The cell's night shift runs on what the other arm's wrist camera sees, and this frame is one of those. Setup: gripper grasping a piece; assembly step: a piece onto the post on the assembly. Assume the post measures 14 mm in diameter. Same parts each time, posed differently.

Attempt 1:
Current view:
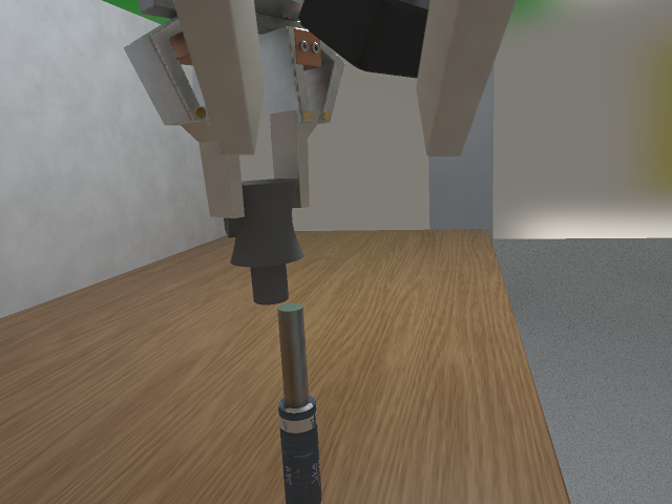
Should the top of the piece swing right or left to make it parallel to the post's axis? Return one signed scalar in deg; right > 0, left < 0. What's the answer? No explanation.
1
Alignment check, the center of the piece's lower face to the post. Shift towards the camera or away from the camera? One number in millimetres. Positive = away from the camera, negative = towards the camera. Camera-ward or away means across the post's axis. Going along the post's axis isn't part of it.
4.0
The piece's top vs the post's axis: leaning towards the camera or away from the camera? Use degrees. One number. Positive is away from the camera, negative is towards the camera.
-1
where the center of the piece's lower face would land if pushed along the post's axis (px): (272, 311)

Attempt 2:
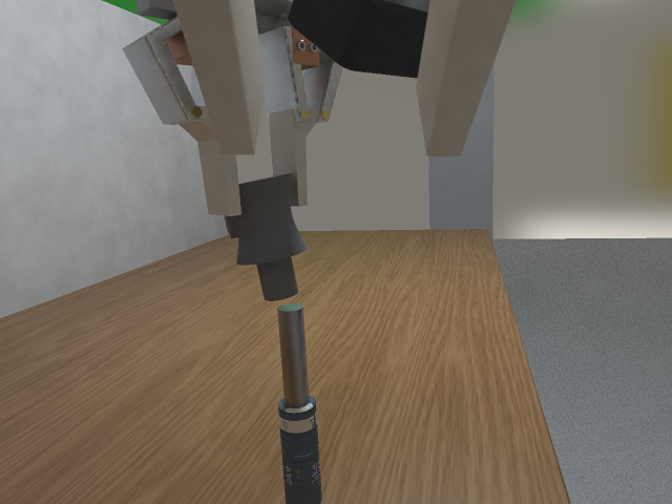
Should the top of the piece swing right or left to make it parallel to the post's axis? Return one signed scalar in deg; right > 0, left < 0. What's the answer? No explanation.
8
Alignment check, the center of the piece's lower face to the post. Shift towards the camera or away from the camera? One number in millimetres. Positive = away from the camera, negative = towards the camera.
2.3
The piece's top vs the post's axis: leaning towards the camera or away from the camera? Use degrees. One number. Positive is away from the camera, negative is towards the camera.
1
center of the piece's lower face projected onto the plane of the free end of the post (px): (282, 309)

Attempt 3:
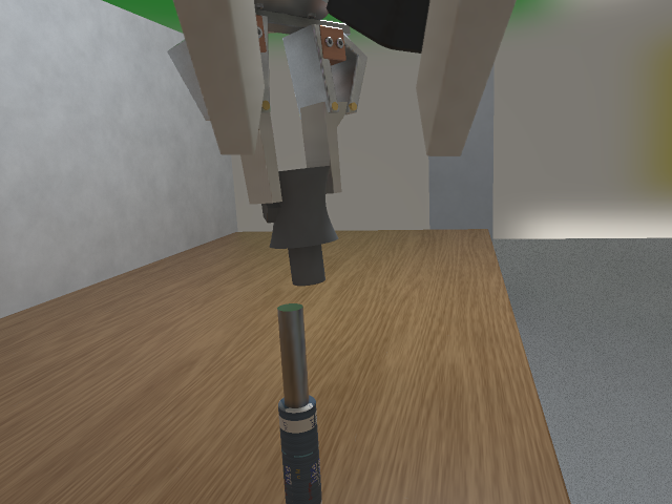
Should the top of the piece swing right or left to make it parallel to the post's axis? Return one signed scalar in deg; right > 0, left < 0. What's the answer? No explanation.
4
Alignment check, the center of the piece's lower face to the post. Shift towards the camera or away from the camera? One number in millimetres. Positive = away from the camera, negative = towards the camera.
-9.0
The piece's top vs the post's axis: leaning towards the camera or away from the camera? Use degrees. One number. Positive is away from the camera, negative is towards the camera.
3
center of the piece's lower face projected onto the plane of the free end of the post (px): (310, 301)

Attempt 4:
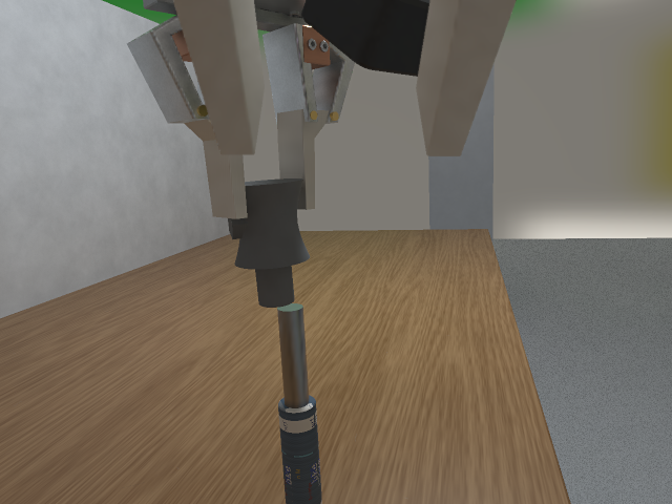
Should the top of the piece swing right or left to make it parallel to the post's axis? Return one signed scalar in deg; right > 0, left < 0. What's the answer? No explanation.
1
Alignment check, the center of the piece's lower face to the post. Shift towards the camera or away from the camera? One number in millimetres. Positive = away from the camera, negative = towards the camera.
9.3
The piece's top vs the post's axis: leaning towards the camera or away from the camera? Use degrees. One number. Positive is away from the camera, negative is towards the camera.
-1
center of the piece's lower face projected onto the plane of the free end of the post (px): (277, 313)

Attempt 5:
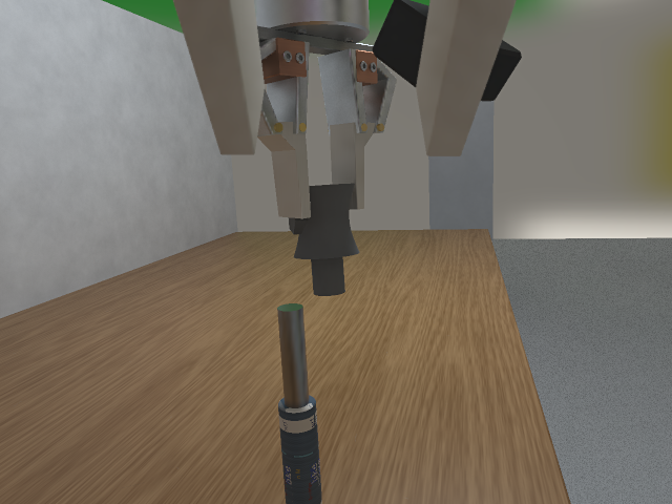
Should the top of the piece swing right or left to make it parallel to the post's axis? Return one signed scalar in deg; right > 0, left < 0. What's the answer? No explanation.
1
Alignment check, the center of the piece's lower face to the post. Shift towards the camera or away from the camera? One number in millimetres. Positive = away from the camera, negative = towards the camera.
-19.6
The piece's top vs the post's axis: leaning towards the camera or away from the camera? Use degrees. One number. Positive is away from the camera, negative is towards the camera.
5
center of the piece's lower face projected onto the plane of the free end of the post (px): (329, 294)

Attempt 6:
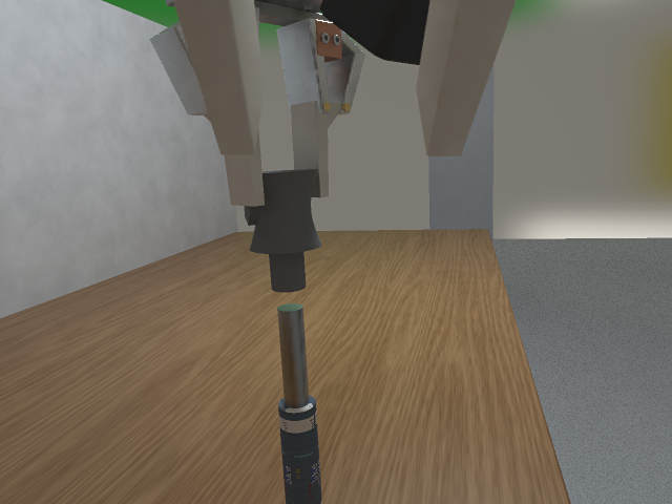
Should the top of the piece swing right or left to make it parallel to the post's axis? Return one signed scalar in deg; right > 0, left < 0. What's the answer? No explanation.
0
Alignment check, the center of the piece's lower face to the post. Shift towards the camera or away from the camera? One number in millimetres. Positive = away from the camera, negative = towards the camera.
0.0
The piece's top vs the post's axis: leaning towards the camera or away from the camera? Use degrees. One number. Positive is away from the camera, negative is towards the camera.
0
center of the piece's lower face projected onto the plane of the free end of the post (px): (290, 307)

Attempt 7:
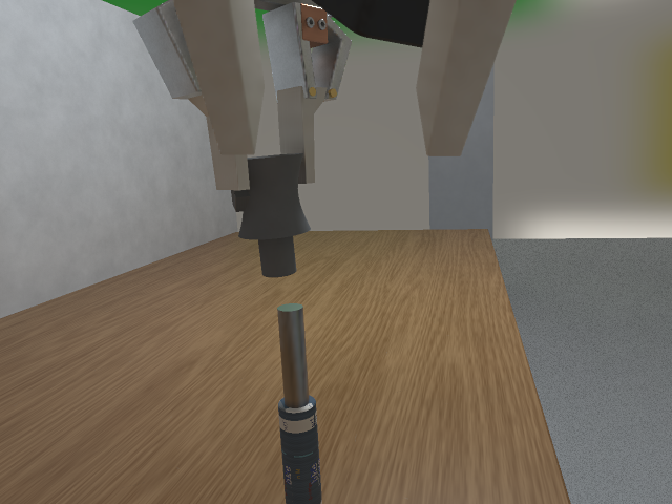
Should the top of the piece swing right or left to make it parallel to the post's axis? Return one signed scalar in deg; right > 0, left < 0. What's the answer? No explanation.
2
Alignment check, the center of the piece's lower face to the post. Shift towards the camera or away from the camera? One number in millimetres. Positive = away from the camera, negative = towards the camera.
-3.1
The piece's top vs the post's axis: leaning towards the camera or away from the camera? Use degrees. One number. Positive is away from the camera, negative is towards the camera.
-2
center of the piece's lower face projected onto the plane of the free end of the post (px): (282, 306)
